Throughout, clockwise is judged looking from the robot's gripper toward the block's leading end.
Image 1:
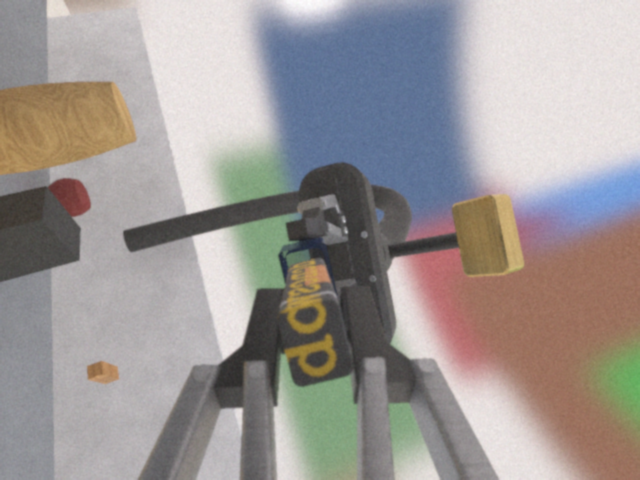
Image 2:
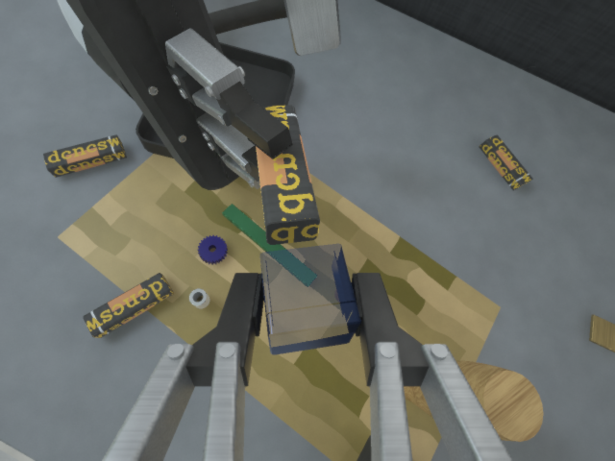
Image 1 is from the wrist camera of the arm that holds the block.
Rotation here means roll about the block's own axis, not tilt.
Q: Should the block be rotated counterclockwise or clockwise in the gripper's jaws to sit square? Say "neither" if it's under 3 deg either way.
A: Clockwise

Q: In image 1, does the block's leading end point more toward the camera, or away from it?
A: Away

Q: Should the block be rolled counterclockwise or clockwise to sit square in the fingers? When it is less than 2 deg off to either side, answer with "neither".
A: Clockwise
